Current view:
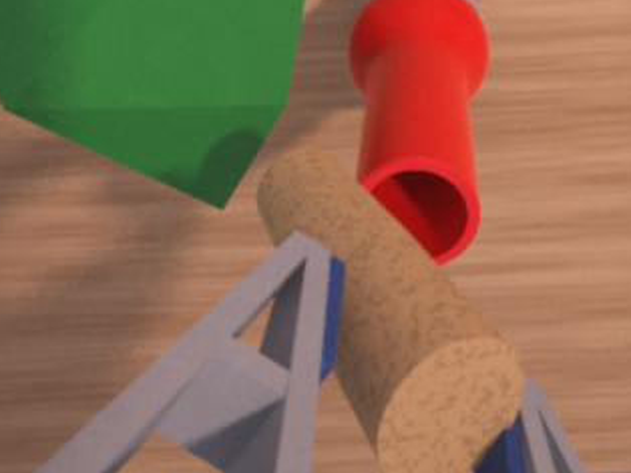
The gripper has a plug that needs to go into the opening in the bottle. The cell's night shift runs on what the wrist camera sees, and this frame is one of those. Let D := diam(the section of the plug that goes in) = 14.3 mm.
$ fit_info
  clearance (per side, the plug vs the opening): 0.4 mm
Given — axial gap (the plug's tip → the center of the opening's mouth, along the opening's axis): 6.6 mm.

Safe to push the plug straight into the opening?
Not yet. Swing the plug's back end 27° left and 6° away from the camera, pivoting on its tip. Move the plug 16.3 mm right and 6.6 mm away from the camera. Then guide it straight in.
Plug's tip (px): x=300, y=189
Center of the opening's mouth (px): x=415, y=216
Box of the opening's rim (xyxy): [363, 169, 468, 261]
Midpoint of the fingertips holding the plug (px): x=407, y=327
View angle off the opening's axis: 35°
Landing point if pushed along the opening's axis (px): x=307, y=162
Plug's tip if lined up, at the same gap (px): x=415, y=245
